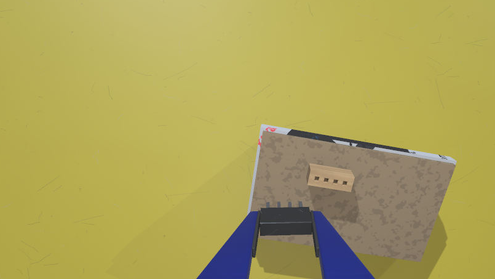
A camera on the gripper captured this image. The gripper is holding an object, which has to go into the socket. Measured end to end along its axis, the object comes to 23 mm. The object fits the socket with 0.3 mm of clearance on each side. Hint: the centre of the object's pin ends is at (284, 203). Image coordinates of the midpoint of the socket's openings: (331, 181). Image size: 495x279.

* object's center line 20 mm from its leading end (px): (285, 224)
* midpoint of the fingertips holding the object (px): (285, 214)
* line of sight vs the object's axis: 26.6°
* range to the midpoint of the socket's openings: 17.6 cm
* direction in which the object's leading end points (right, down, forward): [-0.05, -0.34, 0.94]
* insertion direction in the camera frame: [-0.02, -0.33, 0.94]
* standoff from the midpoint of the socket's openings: 20 mm
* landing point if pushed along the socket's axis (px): (284, 186)
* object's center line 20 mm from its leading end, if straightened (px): (284, 224)
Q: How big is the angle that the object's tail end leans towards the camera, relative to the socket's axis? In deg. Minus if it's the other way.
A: -0.7
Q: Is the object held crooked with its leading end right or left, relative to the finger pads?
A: left
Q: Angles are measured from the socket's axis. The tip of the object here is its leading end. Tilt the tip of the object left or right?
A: Right
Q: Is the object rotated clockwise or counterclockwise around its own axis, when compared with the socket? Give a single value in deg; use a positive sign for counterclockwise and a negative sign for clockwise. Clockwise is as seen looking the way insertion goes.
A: +10.0
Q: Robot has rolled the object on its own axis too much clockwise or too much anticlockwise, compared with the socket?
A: anticlockwise
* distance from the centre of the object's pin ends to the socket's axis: 25 mm
